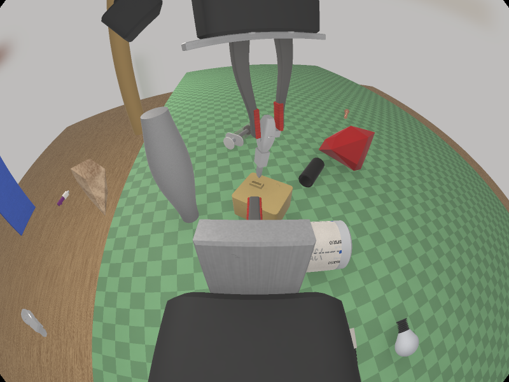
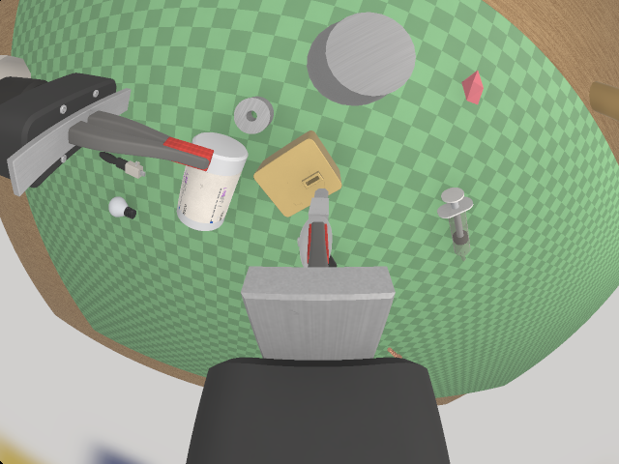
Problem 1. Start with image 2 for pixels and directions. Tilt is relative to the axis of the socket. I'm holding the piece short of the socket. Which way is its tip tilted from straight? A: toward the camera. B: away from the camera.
A

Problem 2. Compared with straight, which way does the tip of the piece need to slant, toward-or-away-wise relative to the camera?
Away from the camera

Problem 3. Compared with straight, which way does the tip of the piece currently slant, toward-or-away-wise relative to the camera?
Toward the camera

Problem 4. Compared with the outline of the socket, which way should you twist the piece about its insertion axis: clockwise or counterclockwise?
Twist it counterclockwise.

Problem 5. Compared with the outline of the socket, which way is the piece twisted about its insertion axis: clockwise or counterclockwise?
It's twisted clockwise.

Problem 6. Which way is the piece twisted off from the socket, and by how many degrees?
Clockwise, 32°

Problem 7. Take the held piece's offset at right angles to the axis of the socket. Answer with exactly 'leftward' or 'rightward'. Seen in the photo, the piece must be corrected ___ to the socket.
leftward

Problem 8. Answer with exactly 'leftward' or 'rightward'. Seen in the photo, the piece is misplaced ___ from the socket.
rightward

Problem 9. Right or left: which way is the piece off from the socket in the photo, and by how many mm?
Right, 7.7 mm

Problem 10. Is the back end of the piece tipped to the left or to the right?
left

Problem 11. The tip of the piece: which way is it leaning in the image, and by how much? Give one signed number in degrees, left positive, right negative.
-3°

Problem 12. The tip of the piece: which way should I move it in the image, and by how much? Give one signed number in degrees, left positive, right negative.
3°

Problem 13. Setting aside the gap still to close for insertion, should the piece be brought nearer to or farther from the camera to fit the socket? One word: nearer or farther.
nearer

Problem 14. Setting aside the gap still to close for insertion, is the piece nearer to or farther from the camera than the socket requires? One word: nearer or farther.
farther
